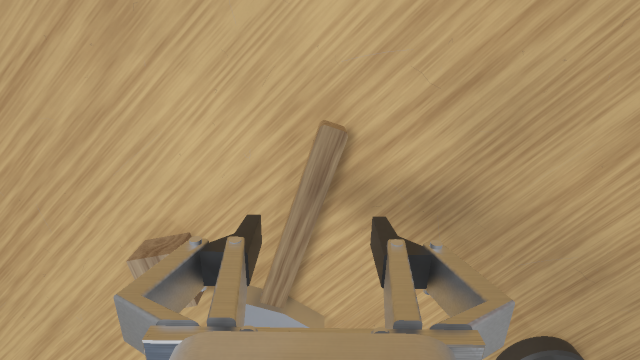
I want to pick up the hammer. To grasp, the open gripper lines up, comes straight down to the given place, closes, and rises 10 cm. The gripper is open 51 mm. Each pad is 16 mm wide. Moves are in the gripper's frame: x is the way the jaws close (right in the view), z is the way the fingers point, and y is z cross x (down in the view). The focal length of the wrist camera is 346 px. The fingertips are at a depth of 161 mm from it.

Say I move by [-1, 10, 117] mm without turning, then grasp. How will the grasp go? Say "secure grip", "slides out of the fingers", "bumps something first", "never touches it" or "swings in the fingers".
swings in the fingers
